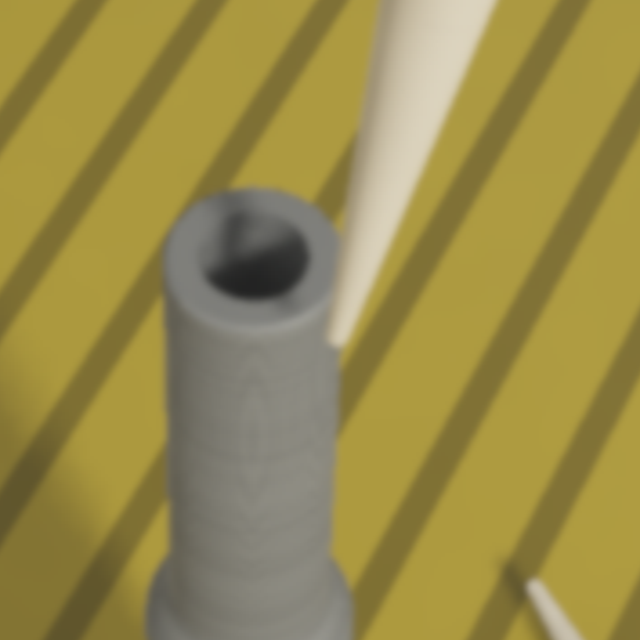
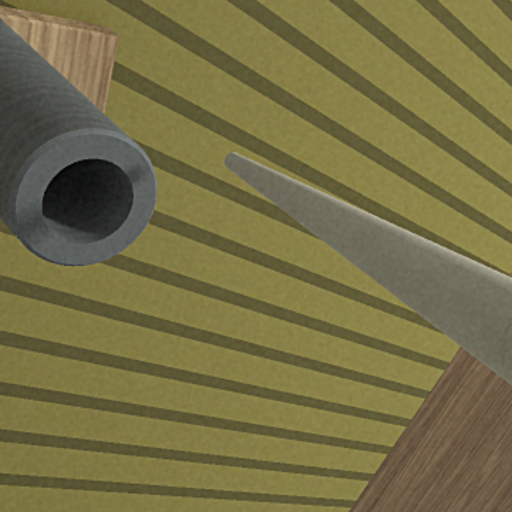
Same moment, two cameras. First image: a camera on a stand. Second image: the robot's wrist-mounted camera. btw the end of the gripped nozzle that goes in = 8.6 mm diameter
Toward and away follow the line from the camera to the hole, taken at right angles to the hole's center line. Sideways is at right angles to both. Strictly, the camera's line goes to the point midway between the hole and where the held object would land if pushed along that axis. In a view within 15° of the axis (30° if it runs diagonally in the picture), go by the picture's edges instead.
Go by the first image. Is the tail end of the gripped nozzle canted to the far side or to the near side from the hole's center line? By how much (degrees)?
0 degrees
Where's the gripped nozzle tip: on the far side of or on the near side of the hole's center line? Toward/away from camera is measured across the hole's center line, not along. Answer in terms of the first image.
Near side
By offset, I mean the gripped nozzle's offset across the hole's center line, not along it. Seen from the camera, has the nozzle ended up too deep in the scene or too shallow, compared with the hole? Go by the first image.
Too shallow
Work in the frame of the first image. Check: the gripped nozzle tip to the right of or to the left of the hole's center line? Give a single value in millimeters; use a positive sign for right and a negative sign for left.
6.7
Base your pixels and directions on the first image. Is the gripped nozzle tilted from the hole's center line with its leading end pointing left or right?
Left
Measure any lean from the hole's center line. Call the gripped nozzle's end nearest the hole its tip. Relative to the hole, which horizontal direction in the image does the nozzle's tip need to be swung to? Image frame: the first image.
Right
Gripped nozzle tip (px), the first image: [336, 336]
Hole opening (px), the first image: [253, 255]
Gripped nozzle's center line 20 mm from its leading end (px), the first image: [382, 178]
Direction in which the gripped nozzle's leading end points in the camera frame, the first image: [-0.11, 0.63, 0.77]
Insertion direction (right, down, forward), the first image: [0.03, 0.65, 0.76]
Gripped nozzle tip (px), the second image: [232, 160]
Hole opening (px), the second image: [89, 202]
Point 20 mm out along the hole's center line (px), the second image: [200, 314]
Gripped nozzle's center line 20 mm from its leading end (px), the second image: [361, 238]
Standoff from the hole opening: 5.3 mm
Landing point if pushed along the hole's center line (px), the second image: [203, 135]
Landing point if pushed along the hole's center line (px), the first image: [334, 376]
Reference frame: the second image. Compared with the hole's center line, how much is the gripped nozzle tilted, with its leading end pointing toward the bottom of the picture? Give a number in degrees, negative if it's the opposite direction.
6
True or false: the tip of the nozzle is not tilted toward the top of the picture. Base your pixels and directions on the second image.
True
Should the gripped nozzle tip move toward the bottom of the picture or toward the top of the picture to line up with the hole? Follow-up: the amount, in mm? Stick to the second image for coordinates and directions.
12.6 mm down
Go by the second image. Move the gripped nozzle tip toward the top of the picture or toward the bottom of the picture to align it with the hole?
Down
